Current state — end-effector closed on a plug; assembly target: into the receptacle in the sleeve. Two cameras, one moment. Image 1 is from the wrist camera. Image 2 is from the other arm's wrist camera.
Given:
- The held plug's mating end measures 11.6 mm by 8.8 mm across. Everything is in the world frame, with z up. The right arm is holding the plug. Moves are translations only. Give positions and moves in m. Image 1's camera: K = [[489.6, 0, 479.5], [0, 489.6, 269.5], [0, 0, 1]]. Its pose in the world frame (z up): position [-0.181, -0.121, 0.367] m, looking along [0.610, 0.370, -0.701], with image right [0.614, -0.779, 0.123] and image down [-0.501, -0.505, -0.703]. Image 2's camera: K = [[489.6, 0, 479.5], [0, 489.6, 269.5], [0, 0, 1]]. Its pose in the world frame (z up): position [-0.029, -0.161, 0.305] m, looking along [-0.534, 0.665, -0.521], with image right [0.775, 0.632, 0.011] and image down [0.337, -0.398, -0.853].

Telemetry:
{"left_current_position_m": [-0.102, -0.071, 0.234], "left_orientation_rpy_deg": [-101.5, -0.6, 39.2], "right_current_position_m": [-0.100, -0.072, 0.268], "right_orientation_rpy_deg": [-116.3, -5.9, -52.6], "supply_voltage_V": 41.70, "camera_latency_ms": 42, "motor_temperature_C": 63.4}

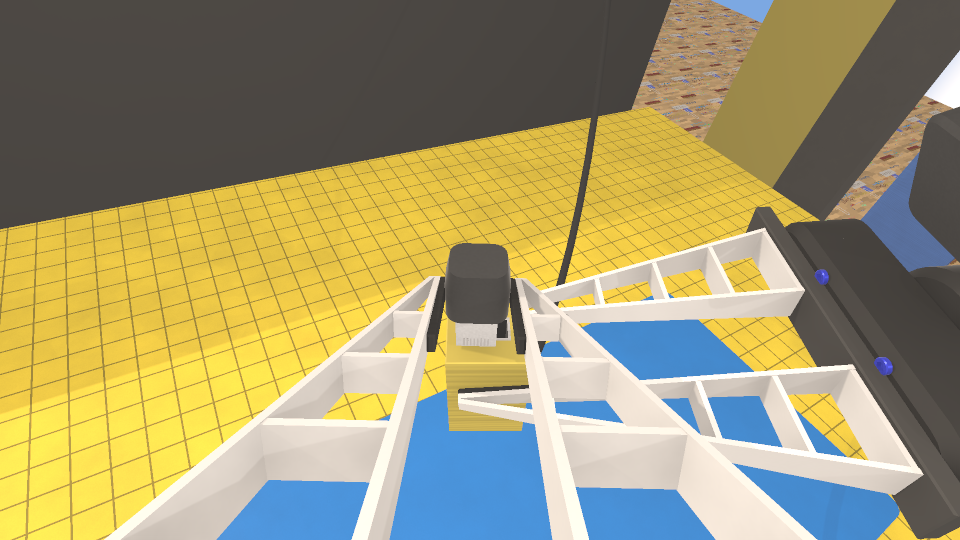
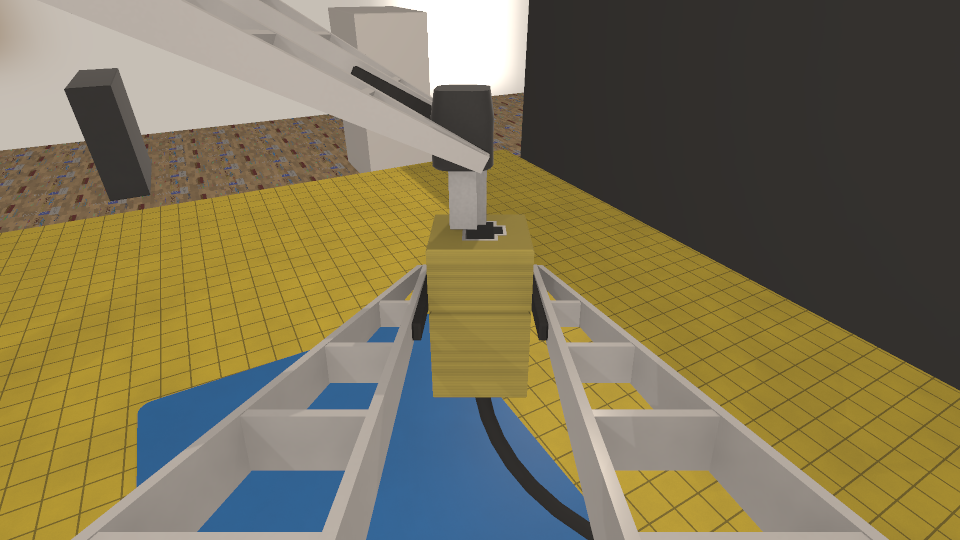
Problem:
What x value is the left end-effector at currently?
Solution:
-0.102

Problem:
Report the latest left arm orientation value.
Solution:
[-101.5, -0.6, 39.2]
